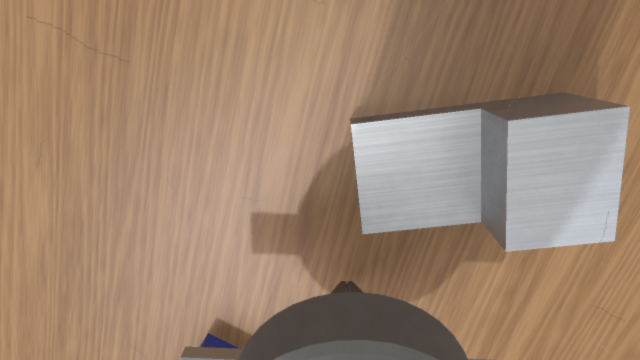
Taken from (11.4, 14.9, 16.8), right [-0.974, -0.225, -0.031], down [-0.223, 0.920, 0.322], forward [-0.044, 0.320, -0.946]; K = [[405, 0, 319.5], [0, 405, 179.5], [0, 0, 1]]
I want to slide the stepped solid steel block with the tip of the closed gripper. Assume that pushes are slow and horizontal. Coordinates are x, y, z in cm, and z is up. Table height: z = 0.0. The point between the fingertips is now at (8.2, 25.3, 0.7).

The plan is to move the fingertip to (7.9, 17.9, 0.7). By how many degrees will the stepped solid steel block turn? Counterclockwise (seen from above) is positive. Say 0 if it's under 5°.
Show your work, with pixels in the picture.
The push goes from (346, 290) to (400, 138).
In the picture, it goes mostly up.
The center of mass is at (496, 168). Projected to the push's height, it's at (489, 162).
The push's line passes left of the center of mass.
Pushing up, left of the center of mass, turns it clockwise.
Answer: -41

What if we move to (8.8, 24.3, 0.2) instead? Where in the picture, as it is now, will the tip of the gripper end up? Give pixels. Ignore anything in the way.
(339, 264)

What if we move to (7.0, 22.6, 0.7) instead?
(388, 246)

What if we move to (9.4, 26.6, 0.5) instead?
(315, 305)
